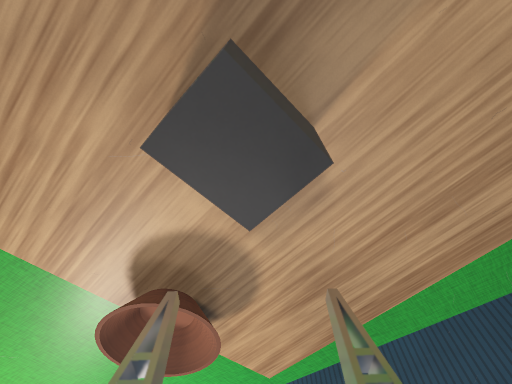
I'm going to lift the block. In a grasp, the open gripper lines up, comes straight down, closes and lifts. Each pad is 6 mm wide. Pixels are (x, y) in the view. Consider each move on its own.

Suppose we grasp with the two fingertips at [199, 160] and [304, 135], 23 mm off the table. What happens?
A finger hits the block on the way in.

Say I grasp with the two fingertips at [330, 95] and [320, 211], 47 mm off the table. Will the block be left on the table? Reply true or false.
true

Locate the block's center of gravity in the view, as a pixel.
[240, 135]
